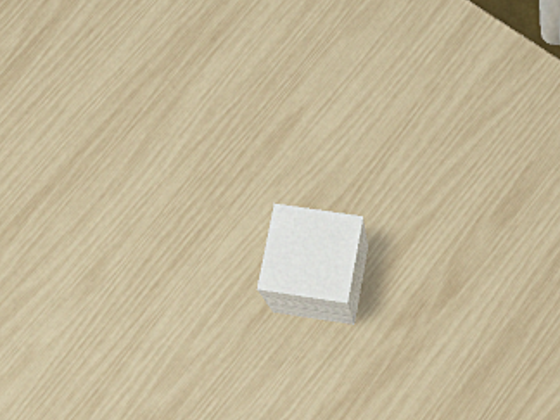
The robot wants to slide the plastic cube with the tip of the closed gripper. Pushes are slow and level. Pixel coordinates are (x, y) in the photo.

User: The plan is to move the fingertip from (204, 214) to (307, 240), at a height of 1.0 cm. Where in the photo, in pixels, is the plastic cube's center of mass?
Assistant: (316, 266)

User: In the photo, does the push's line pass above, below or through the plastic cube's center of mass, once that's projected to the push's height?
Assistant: Above it

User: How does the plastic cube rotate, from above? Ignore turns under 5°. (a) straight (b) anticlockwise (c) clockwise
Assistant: c
